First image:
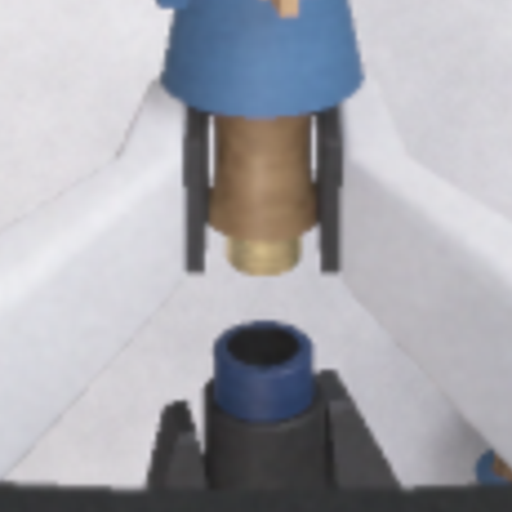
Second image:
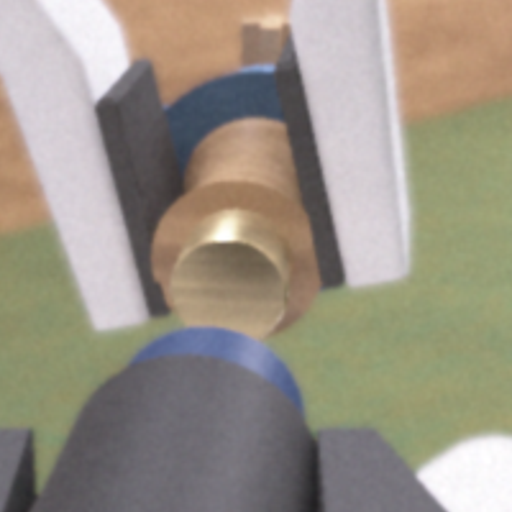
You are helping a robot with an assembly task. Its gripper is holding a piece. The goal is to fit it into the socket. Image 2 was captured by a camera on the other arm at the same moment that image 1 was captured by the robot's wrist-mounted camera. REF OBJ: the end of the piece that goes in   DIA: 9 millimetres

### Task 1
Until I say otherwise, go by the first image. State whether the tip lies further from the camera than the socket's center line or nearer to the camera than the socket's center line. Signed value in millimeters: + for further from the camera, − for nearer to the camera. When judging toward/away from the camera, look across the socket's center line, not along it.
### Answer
-3
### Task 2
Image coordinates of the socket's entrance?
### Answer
[263, 346]
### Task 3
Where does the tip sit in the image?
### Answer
[263, 258]
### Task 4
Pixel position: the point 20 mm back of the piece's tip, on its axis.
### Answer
[262, 104]
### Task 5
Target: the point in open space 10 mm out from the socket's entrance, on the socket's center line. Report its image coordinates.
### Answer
[263, 278]
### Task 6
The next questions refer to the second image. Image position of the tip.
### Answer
[228, 292]
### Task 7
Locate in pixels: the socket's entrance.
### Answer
[210, 411]
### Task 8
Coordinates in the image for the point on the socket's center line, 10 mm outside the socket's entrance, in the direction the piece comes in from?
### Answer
[228, 347]
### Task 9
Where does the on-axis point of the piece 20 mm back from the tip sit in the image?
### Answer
[254, 204]
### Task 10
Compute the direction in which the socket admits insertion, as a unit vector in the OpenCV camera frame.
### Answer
[-0.10, 0.31, -0.94]
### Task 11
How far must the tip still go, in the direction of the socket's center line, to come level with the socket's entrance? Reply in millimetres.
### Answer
14 mm
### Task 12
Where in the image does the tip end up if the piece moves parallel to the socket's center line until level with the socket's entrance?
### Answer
[201, 377]
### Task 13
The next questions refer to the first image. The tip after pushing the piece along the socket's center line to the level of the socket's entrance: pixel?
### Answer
[263, 357]
